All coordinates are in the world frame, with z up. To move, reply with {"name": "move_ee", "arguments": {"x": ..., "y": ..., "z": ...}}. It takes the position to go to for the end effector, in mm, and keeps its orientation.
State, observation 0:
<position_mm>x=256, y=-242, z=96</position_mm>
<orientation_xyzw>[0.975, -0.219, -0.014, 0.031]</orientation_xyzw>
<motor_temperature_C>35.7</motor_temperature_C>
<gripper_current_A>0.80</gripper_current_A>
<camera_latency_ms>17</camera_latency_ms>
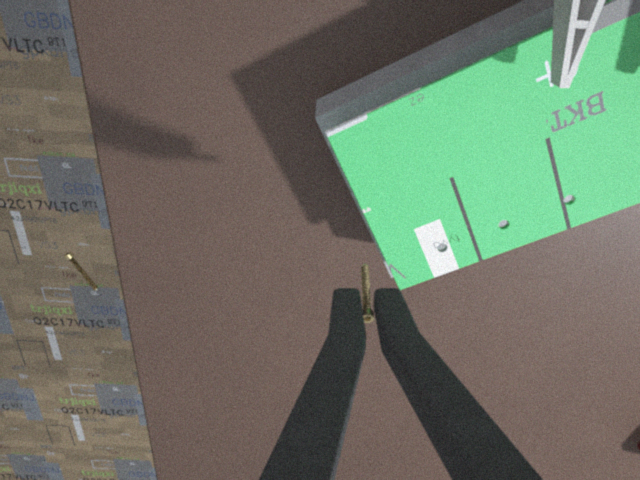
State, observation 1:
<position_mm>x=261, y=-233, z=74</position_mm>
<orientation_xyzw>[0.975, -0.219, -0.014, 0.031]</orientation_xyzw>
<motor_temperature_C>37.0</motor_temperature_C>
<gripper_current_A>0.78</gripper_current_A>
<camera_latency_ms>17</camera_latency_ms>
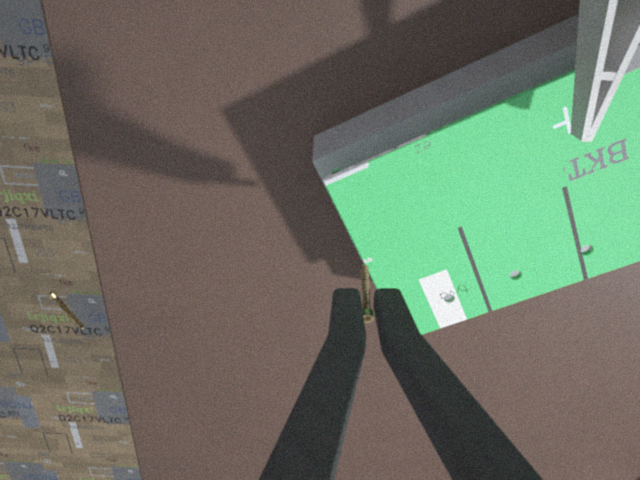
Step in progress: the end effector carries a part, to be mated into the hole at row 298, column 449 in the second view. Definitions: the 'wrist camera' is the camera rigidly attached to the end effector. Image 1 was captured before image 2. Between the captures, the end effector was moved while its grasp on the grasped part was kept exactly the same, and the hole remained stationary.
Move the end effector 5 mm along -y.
{"name": "move_ee", "arguments": {"x": 261, "y": -238, "z": 74}}

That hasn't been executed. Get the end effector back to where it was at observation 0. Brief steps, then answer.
Now at x=261, y=-233, z=74
Move by x=-5, y=-9, z=22
x: 261 - 5 = 256
y: -233 - 9 = -242
z: 74 + 22 = 96
=> {"name": "move_ee", "arguments": {"x": 256, "y": -242, "z": 96}}

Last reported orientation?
[0.975, -0.219, -0.014, 0.031]

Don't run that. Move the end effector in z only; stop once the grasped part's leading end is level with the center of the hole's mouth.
{"name": "move_ee", "arguments": {"x": 261, "y": -233, "z": 70}}
